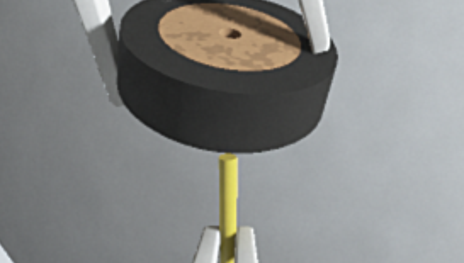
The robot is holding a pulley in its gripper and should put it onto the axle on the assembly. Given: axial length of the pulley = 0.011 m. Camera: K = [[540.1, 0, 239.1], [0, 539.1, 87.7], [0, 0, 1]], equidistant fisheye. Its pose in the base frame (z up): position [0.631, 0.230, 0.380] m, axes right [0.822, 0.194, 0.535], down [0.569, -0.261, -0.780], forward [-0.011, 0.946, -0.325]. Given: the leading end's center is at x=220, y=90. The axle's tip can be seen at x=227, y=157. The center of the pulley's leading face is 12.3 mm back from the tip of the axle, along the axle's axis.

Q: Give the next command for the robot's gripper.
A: Swing the pulley's tail end 8° left and 17° to the far side, pivoting on its leading end. Shift the pulley 1.2 mm right and 1.5 mm to the near side. Then slide it straight on.

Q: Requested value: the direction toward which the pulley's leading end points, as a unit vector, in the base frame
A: [0.34, 0.25, -0.91]

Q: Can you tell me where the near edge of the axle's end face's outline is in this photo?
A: x=227, y=160

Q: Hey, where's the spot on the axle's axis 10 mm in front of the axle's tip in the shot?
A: x=227, y=104

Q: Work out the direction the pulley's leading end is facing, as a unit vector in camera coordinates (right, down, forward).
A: [-0.16, 0.84, 0.52]

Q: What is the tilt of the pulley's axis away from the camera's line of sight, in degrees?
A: 58

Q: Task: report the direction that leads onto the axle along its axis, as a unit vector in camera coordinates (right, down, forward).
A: [0.00, 0.96, 0.27]

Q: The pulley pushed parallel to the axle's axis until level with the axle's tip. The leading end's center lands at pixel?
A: x=221, y=153
